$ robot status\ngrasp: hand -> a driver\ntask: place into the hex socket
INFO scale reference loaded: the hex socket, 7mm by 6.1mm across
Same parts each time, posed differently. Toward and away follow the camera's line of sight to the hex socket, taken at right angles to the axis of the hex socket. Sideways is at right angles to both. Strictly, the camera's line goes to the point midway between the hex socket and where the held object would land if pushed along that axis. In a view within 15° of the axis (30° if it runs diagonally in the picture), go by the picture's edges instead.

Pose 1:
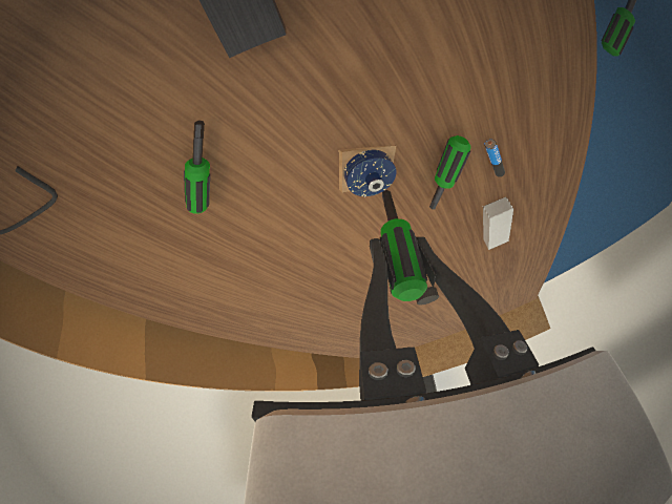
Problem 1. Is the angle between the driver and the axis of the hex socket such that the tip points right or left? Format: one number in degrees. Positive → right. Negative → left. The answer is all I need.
+7

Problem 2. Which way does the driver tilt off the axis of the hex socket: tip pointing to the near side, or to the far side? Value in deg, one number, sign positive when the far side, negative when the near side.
+12
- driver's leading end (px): [386, 193]
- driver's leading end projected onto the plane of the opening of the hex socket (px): [377, 176]

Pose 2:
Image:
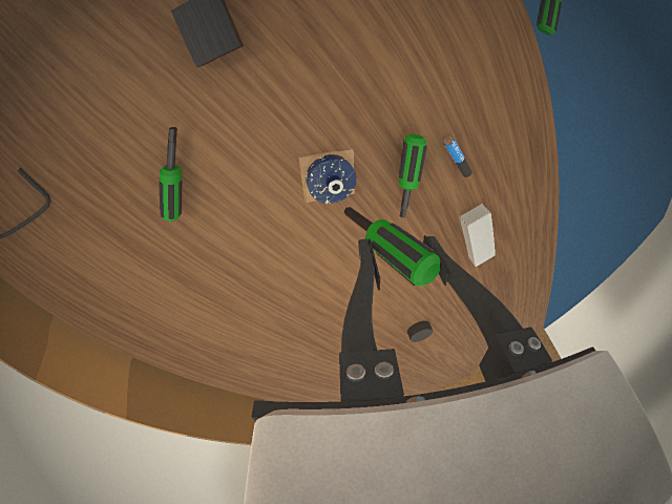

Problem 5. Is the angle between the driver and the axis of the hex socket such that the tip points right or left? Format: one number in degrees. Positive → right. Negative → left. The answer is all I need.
-16

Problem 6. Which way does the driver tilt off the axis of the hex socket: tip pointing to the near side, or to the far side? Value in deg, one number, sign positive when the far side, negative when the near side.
+2
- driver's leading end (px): [347, 210]
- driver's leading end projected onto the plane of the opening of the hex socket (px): [336, 189]

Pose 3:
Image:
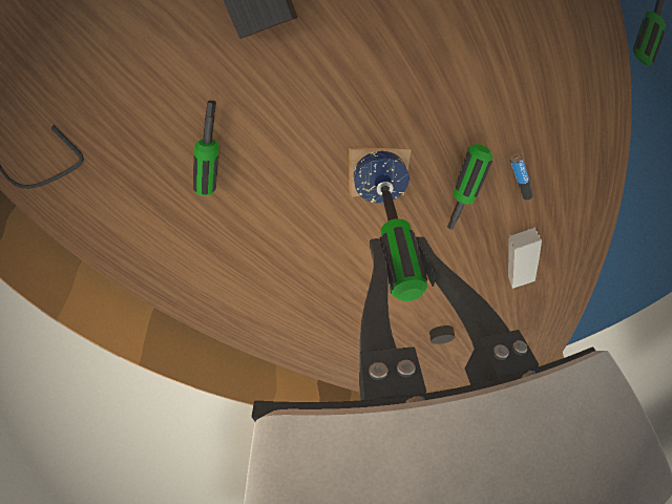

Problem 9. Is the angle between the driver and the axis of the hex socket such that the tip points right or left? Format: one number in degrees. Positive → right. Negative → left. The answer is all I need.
0

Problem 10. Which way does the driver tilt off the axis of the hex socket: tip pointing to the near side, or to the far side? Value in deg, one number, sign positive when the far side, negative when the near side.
0
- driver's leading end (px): [386, 193]
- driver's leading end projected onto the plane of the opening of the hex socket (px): [385, 189]

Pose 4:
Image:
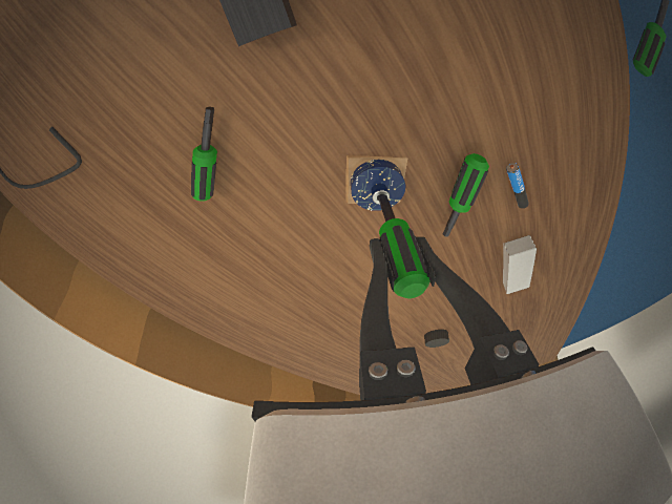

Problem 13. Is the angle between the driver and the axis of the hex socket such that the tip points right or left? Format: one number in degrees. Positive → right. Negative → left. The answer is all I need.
-3

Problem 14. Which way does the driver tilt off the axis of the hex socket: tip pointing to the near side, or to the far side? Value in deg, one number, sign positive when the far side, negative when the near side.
+4
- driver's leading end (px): [382, 197]
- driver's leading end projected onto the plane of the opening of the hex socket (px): [382, 195]

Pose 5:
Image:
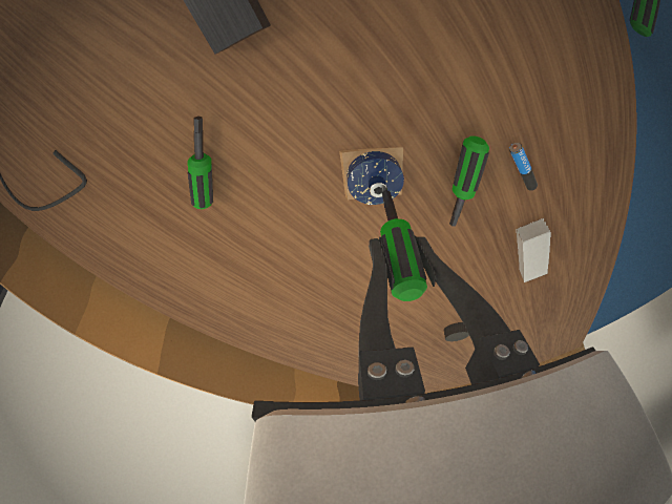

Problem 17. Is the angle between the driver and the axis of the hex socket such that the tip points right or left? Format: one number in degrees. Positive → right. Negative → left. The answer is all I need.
0

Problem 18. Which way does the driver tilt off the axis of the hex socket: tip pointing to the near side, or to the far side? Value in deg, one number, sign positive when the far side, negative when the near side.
0
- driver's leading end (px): [385, 193]
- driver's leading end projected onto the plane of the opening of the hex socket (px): [385, 193]

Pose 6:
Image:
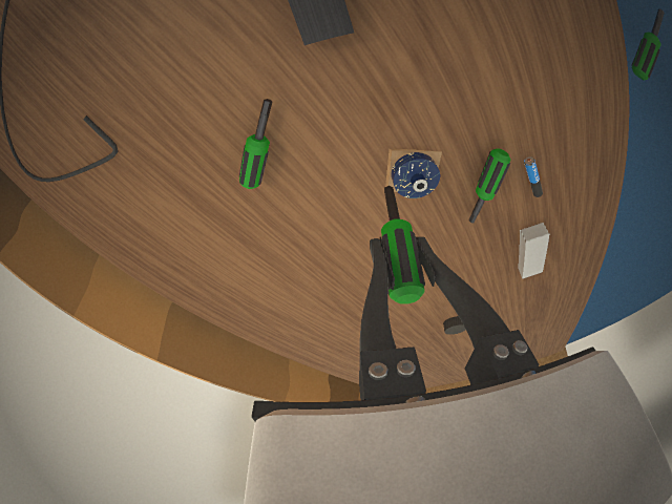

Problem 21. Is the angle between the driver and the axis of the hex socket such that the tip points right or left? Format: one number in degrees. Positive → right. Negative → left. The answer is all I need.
+4

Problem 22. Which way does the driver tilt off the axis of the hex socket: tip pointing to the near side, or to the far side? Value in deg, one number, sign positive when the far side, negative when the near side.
-5
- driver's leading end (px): [388, 188]
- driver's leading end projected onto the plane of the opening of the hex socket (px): [382, 169]

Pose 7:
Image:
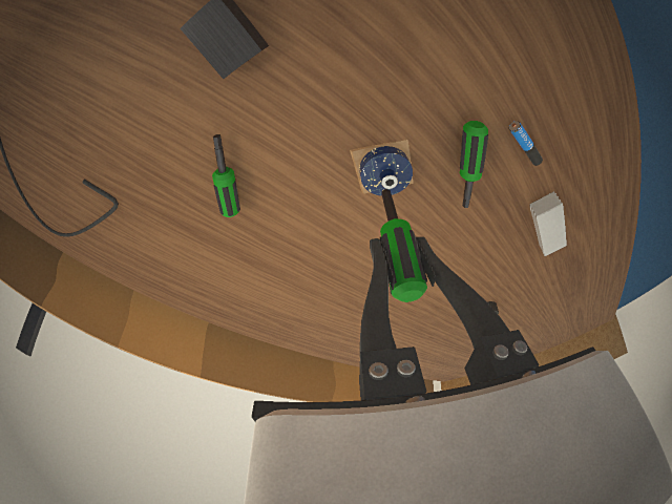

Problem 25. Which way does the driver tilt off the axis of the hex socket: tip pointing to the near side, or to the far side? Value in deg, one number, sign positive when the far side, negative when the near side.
0
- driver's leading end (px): [385, 192]
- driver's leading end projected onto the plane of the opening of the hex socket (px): [382, 179]

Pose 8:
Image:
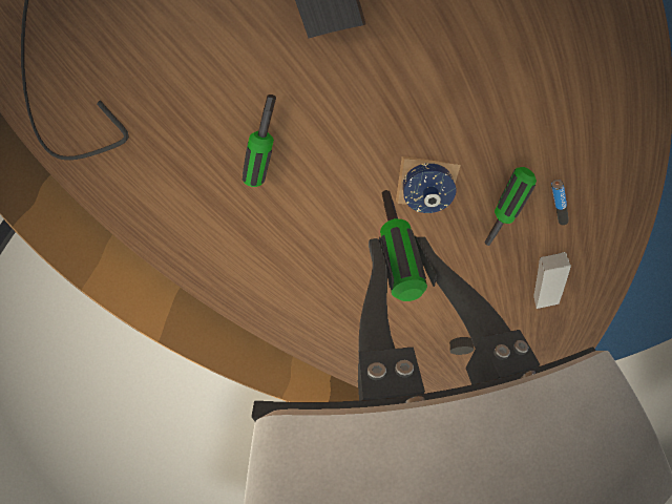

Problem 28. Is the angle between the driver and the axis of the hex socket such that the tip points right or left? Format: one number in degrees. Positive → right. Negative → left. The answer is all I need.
-8
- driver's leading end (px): [385, 193]
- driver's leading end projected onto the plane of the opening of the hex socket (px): [385, 190]
